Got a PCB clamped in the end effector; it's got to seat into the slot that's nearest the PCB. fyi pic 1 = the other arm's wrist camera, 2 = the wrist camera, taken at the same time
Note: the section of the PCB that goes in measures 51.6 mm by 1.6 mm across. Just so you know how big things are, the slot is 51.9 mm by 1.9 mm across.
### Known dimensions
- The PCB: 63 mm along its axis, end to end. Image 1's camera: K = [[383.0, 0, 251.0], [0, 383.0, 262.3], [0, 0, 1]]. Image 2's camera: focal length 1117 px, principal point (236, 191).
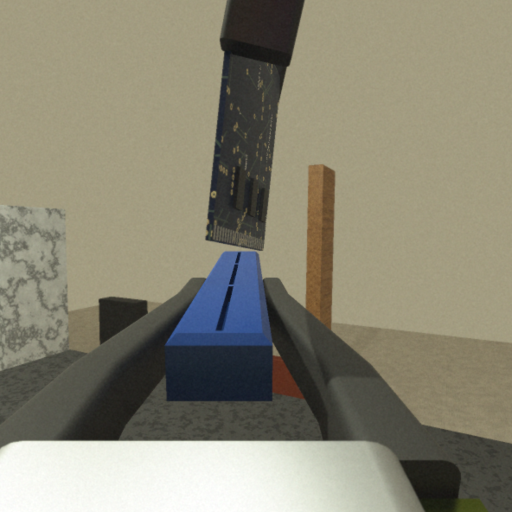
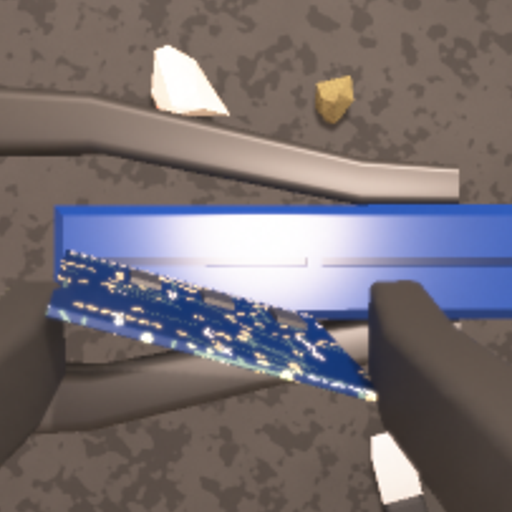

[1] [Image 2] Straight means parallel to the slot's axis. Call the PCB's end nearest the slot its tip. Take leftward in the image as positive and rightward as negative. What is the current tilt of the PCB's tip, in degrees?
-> 7.8°

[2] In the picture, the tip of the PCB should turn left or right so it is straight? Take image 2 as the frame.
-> right

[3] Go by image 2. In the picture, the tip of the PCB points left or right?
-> left

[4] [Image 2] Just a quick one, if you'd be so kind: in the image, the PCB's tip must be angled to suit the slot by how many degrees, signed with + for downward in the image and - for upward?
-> +5.9°

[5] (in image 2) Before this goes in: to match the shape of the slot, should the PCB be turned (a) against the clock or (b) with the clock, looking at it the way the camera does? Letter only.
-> a

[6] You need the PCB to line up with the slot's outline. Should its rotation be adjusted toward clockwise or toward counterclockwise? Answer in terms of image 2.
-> It should be adjusted toward counterclockwise.

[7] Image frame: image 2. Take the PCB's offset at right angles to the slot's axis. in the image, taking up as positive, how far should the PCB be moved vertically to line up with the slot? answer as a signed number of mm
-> +4 mm

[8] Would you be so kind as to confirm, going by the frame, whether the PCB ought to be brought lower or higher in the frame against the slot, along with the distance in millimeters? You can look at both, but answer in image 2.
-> Higher, 4 mm

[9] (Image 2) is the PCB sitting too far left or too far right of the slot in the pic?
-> too far right

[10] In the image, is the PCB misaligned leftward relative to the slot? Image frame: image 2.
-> No

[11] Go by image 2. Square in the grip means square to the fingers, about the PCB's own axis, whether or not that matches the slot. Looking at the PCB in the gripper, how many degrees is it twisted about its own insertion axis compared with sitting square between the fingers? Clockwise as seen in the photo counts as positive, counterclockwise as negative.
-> 16.5°

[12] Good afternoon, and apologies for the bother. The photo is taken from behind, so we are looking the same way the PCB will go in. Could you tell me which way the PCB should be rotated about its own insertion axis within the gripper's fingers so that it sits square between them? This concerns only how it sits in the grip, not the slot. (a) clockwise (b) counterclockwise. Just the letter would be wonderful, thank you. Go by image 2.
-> b

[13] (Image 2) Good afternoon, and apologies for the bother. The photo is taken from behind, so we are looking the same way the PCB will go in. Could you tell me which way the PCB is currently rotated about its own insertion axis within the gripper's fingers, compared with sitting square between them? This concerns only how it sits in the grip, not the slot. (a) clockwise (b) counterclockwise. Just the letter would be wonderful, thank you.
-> a
